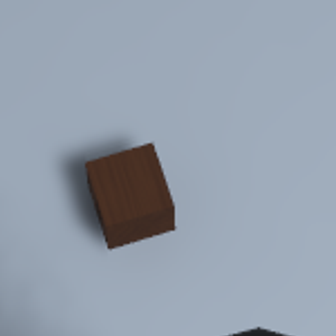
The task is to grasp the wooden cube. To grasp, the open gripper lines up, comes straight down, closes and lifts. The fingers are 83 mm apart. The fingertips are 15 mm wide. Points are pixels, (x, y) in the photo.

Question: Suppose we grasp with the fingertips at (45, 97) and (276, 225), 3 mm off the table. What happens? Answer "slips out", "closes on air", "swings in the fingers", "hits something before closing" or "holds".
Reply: slips out
